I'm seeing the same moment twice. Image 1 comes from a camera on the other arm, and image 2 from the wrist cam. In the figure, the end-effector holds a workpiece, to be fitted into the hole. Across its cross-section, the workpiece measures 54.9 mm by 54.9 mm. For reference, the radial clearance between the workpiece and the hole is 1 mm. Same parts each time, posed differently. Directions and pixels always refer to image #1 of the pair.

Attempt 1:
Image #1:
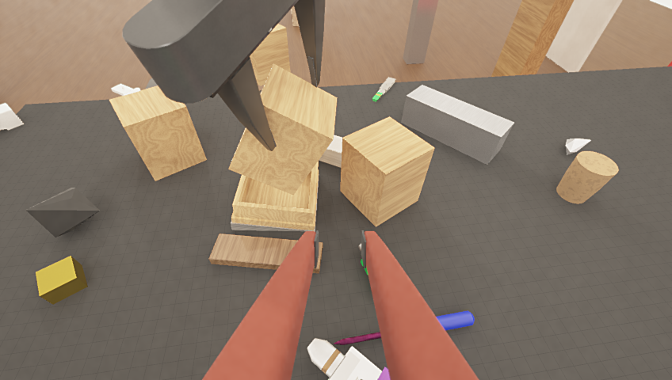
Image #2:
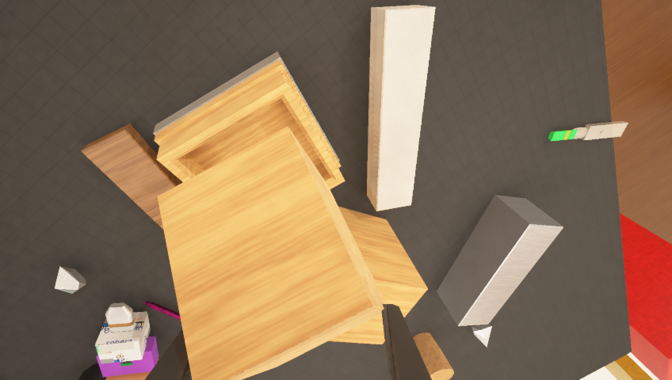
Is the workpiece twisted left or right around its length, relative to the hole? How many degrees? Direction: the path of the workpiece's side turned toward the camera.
left, 2°
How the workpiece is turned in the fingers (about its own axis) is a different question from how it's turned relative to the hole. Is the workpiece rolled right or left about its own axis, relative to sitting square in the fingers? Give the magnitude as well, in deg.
right, 14°
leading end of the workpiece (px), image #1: [268, 160]
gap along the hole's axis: 23.8 mm

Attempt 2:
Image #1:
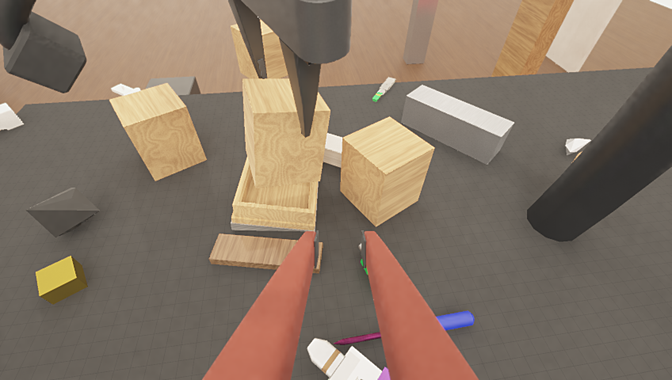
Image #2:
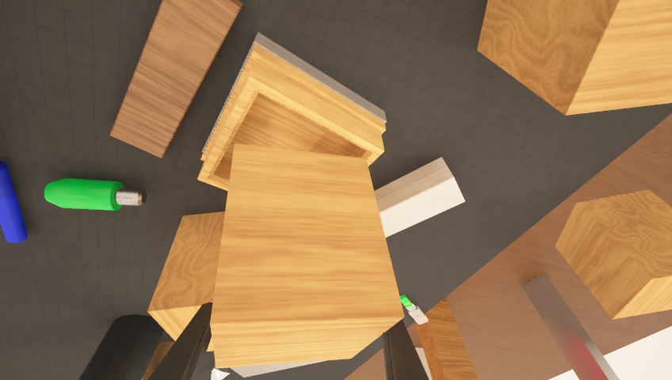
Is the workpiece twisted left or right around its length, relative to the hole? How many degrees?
right, 20°
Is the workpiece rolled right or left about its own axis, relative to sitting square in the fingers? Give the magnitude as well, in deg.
left, 16°
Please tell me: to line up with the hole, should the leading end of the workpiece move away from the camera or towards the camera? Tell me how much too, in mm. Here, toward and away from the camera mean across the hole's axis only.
towards, 5.1 mm
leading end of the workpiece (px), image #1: [281, 165]
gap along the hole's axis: 14.3 mm
